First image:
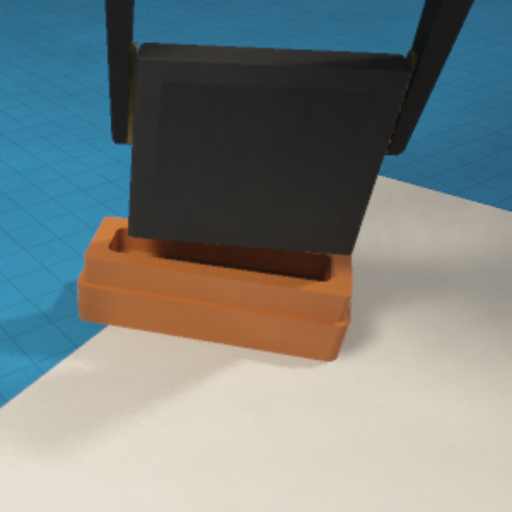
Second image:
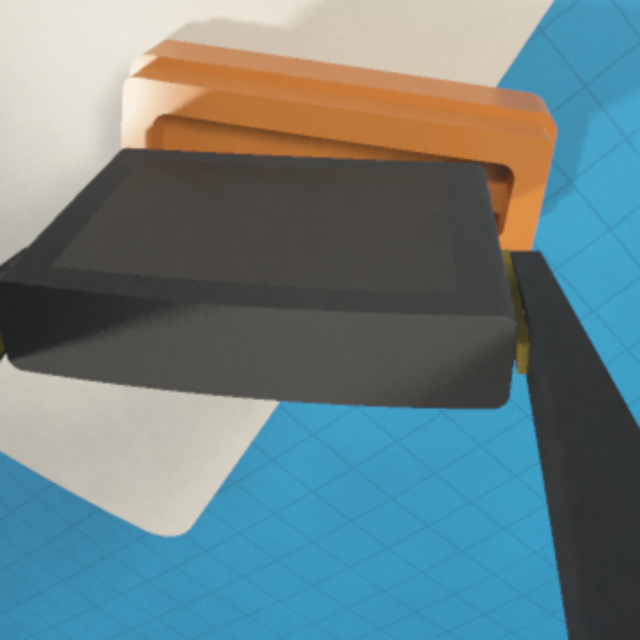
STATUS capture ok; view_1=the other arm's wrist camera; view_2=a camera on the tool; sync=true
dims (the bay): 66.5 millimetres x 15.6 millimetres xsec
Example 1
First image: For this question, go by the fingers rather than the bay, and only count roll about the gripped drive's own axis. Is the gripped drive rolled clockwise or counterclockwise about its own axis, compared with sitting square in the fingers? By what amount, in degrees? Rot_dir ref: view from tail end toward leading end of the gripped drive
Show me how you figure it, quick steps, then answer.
Across its leading end, its midline runs from [129, 226] to [350, 243]
Square in the fingers, that would run from [128, 229] to [349, 240]
So it's rolled about 3° clockwise
Answer: 3 degrees clockwise
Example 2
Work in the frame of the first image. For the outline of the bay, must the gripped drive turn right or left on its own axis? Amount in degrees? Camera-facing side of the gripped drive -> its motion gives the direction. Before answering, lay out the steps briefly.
Across its leading end, its midline runs from [129, 226] to [350, 243]
Matched to the bay, that would run from [131, 220] to [351, 250]
So it's rolled about 6° right
Answer: 6 degrees left
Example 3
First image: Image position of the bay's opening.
[218, 253]
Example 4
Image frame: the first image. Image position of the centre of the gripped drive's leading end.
[237, 234]
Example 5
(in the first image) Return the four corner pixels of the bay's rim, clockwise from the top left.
[118, 226], [331, 255], [331, 283], [106, 250]
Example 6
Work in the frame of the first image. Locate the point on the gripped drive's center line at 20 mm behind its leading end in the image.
[249, 168]
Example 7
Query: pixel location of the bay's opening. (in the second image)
[327, 179]
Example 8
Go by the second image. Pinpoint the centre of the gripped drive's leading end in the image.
[296, 192]
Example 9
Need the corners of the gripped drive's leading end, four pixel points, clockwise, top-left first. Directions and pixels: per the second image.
[117, 146], [486, 163], [480, 235], [124, 217]
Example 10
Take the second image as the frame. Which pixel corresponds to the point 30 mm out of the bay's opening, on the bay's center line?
[305, 259]
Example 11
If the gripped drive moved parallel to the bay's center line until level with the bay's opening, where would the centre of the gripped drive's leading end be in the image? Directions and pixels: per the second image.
[301, 178]
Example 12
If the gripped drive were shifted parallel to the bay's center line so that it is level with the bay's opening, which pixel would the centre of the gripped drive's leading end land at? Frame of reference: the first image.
[233, 254]
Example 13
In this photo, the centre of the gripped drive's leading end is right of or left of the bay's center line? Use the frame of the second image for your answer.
Left
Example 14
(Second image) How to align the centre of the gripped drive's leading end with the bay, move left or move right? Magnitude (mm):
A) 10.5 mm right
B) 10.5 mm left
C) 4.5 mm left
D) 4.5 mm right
D
